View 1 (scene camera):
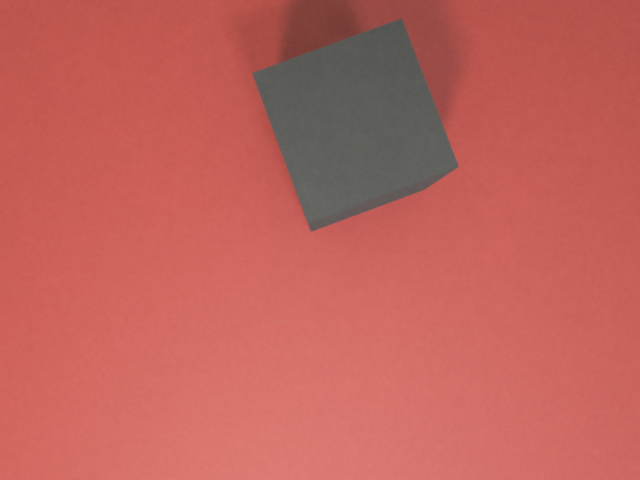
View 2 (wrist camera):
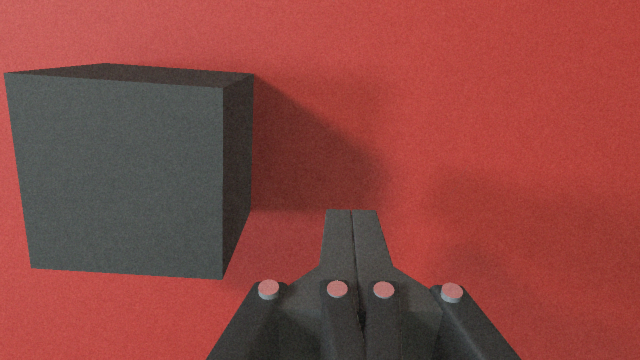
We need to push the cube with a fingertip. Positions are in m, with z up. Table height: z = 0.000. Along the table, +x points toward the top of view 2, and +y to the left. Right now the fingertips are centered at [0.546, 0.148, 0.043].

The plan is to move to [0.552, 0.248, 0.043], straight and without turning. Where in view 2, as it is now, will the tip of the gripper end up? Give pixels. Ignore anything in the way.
[6, 218]

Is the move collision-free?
No

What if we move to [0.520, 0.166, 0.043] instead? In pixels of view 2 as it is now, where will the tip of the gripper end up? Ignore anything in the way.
[289, 311]

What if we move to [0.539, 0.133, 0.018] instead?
[385, 224]

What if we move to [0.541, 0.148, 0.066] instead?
[354, 292]

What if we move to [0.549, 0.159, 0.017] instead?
[312, 195]
